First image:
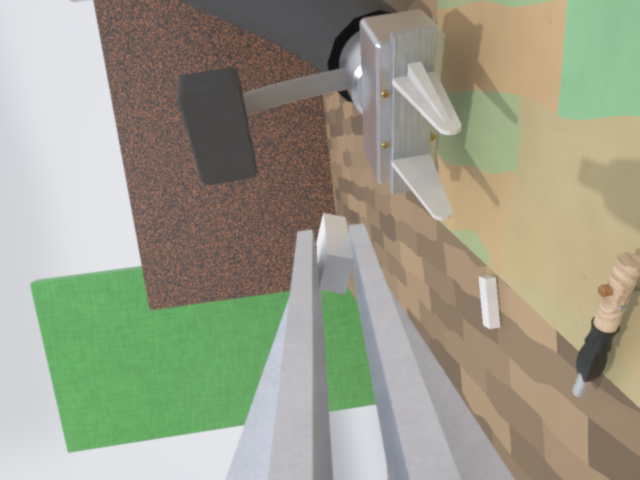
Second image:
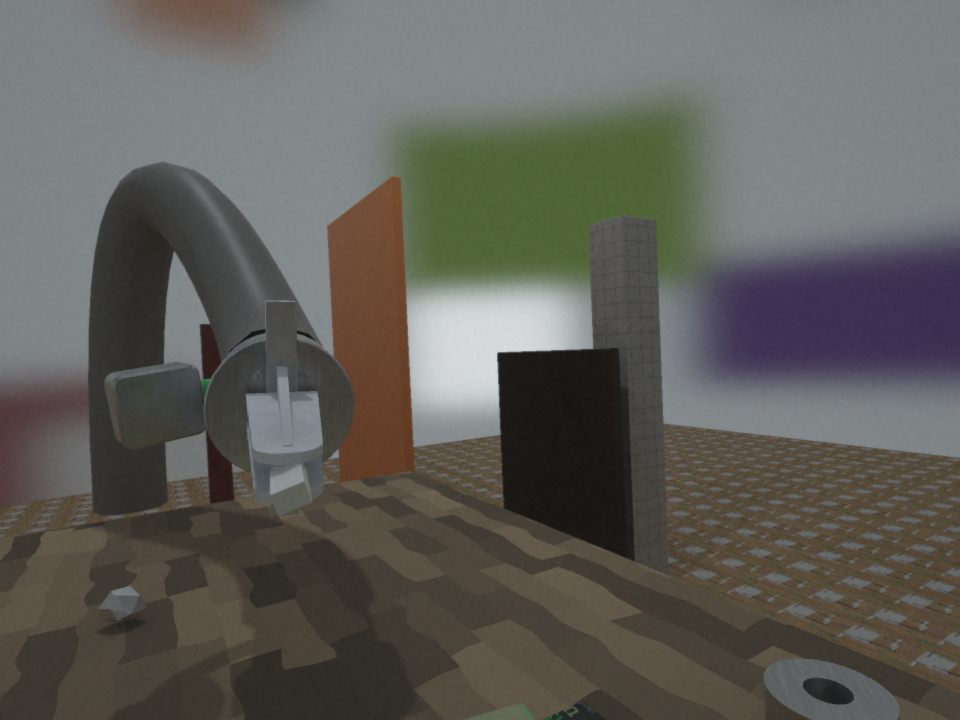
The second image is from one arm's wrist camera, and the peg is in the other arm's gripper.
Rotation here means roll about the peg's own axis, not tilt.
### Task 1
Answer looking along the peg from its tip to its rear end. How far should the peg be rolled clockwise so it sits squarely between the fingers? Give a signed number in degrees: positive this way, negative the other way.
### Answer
19
